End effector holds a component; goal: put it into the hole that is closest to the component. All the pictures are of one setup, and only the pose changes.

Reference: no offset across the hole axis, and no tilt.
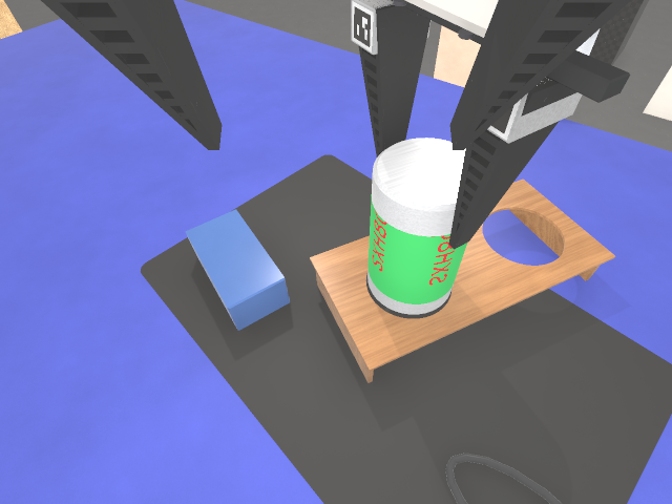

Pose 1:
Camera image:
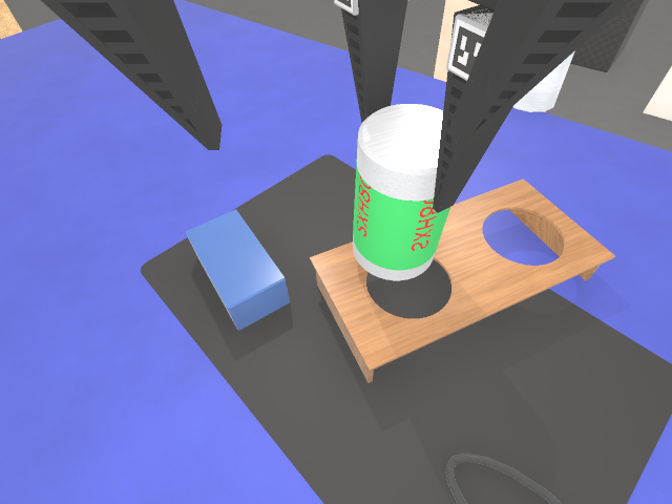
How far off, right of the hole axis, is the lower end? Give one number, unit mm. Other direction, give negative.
-13.5
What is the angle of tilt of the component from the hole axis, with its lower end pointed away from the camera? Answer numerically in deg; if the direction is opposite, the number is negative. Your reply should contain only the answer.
2.5
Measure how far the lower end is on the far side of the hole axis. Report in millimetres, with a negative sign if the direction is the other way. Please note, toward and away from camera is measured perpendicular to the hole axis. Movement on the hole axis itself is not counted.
17.0
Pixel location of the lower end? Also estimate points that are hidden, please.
(392, 248)
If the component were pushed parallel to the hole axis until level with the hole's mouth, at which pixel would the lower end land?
(391, 258)

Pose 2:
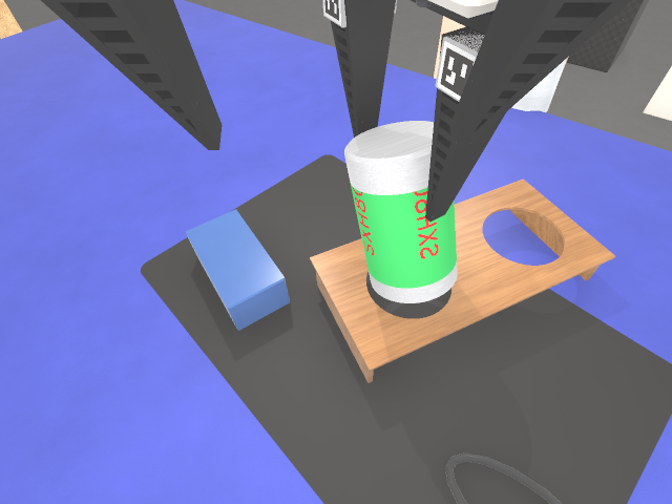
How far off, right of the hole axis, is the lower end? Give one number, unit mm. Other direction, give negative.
2.1
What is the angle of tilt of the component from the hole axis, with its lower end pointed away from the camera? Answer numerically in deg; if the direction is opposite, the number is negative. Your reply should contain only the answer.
-12.8
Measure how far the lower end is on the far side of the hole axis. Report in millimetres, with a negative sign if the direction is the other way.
-1.6
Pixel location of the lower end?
(413, 276)
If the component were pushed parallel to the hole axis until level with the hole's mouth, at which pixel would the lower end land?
(411, 284)

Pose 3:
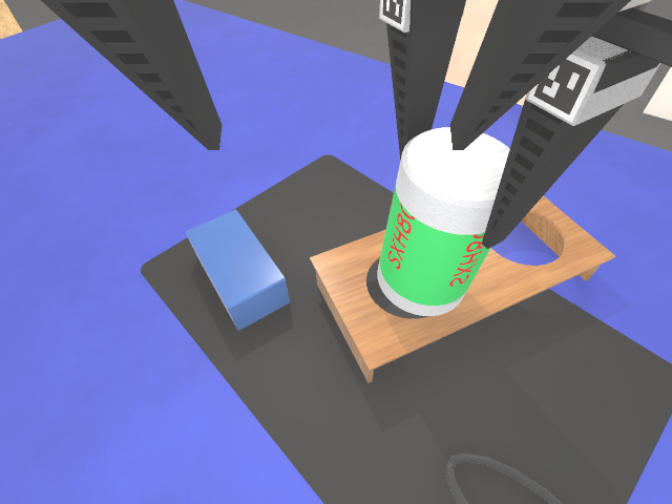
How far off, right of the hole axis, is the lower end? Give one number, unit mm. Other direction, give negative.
6.9
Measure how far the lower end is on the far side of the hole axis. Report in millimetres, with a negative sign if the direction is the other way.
-5.9
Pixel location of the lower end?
(420, 279)
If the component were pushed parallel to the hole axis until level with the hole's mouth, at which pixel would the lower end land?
(417, 291)
